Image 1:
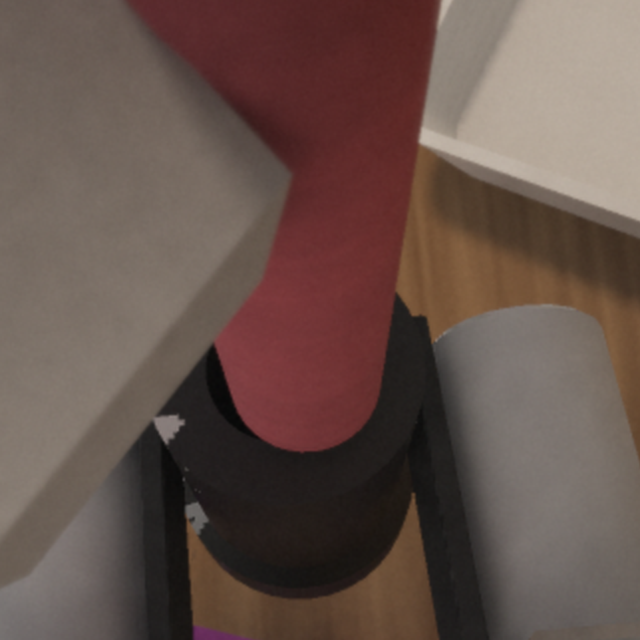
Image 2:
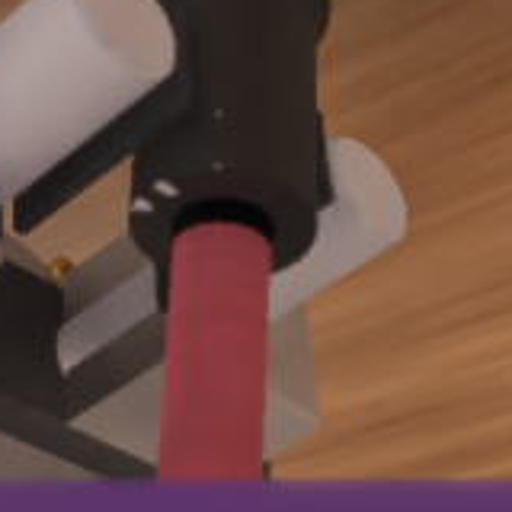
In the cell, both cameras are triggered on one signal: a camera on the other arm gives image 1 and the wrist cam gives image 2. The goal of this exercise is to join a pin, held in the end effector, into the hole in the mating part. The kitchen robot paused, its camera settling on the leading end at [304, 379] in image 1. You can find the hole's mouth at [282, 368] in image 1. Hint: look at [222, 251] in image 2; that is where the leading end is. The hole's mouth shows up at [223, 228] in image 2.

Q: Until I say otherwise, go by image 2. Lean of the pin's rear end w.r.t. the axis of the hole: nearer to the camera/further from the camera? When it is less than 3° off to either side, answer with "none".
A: none

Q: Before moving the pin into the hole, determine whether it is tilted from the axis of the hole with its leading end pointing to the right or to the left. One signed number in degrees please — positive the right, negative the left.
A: 1.4

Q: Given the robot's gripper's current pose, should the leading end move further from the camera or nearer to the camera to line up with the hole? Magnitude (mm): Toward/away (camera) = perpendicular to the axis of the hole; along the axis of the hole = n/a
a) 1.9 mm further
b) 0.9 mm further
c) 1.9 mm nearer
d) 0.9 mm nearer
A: c
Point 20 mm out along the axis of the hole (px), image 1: [265, 221]
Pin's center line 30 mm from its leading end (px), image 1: [283, 119]
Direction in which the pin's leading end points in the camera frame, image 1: [0.14, 0.30, 0.94]
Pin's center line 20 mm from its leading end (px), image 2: [211, 439]
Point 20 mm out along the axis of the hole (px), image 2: [218, 415]
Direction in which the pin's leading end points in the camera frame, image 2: [0.03, -0.88, 0.47]
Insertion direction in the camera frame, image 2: [0.00, -0.88, 0.48]
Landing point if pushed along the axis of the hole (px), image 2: [222, 240]
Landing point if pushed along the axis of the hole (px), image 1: [305, 385]
